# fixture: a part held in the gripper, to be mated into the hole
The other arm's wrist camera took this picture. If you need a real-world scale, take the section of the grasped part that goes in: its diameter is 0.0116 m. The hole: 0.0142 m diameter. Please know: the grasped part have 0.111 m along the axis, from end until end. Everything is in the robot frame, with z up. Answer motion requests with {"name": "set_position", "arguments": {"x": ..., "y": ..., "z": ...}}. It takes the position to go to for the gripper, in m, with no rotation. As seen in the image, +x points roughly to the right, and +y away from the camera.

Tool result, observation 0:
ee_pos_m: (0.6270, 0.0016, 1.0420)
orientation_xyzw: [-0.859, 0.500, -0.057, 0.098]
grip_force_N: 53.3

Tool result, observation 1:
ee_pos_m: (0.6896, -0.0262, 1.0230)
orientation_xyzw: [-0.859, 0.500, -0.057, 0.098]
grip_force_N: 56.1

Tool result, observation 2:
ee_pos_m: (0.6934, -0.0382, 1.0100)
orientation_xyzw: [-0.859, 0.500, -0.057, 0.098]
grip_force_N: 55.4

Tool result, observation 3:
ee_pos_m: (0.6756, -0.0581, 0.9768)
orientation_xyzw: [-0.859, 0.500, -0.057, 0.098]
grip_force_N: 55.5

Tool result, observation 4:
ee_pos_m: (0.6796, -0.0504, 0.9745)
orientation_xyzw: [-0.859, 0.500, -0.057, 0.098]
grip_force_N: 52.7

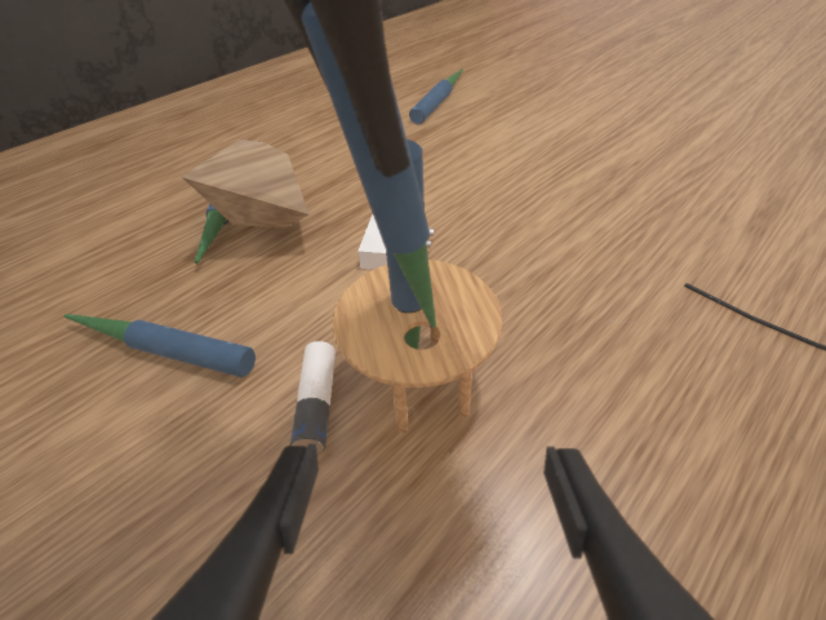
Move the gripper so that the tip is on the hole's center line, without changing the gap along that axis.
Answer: {"name": "set_position", "arguments": {"x": 0.6753, "y": -0.0540, "z": 0.9745}}
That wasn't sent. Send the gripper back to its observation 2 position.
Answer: {"name": "set_position", "arguments": {"x": 0.6934, "y": -0.0382, "z": 1.0100}}
